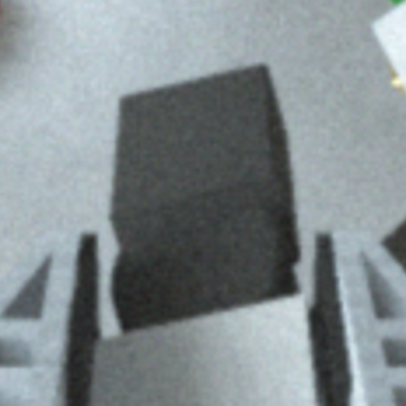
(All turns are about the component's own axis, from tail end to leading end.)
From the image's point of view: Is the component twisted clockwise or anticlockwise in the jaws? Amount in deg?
anticlockwise, 15°
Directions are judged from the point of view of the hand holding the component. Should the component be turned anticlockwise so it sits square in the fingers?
no
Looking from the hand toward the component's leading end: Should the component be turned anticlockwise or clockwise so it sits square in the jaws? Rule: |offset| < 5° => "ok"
clockwise
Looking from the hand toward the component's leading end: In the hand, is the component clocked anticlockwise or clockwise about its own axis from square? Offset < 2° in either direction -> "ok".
anticlockwise
